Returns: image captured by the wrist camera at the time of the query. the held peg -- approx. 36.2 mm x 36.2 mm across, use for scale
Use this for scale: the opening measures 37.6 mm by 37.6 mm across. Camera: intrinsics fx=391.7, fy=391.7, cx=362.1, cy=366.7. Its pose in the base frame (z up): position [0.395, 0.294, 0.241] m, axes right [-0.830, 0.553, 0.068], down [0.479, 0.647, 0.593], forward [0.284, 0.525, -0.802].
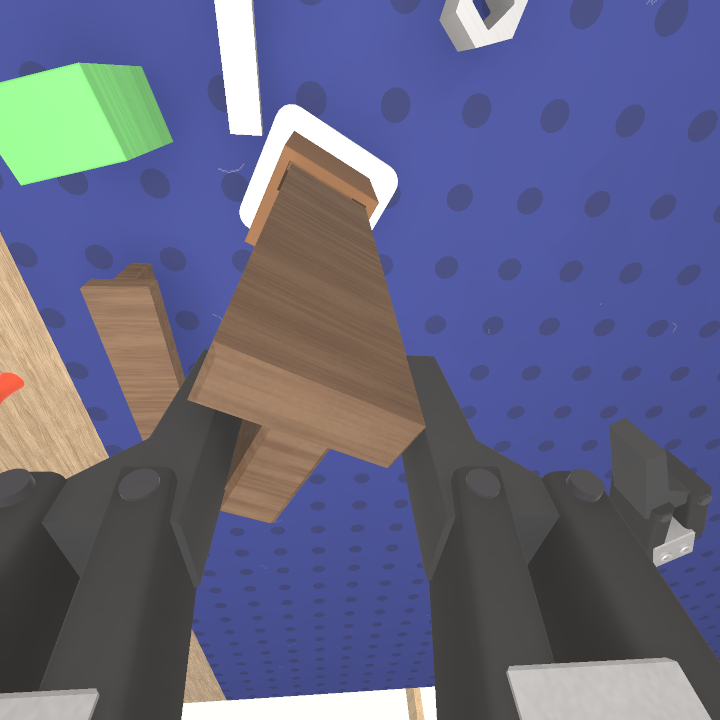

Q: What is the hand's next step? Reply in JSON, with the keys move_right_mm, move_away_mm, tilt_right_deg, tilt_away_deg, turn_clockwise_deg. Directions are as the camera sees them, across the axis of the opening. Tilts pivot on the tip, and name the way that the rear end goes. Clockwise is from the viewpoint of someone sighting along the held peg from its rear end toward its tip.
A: {"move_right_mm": -0.5, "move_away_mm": 0.0, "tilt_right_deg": 0, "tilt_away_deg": 0, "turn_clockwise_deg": 0}
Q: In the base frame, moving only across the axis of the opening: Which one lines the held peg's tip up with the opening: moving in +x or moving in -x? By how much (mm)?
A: +x, 0.4 mm
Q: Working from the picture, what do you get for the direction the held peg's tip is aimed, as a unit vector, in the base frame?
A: [0.00, 0.00, -1.00]
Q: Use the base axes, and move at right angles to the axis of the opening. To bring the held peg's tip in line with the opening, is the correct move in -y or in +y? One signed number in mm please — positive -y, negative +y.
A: 0.4
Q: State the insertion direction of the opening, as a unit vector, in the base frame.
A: [0.00, 0.00, -1.00]
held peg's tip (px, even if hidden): [311, 222]
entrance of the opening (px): [310, 222]
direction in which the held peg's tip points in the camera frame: [-0.07, -0.59, 0.80]
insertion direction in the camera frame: [-0.07, -0.59, 0.80]
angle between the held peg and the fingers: 0°
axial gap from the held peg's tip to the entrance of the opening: 0.2 mm
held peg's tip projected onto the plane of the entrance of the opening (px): [311, 222]
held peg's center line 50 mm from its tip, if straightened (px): [306, 264]
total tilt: 0°
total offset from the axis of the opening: 0.5 mm
